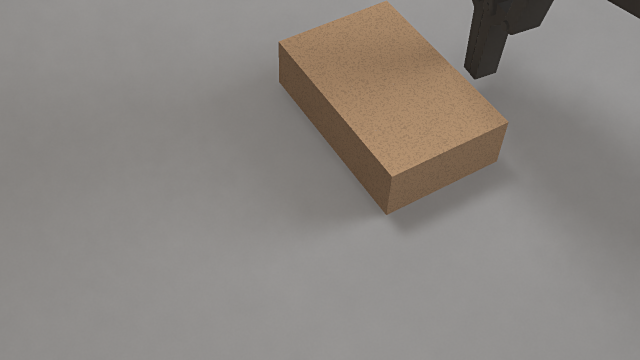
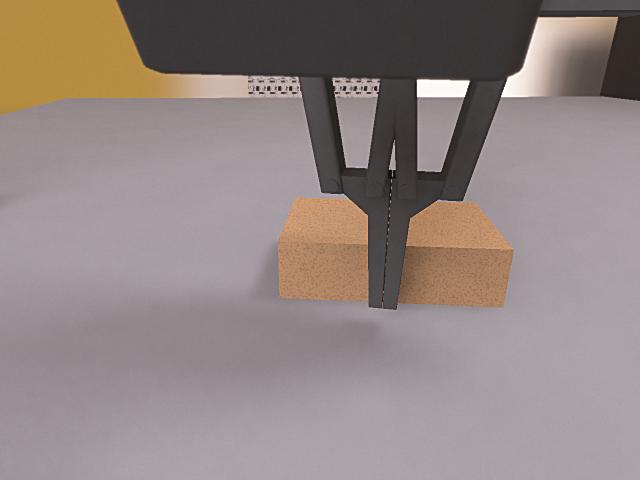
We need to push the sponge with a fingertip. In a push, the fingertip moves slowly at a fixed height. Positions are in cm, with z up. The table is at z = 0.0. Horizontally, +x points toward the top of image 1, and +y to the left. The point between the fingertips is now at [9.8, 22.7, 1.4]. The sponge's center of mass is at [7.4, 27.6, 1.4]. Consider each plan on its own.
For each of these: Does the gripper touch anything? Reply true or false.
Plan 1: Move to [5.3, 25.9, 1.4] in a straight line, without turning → true
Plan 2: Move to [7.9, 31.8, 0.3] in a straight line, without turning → true
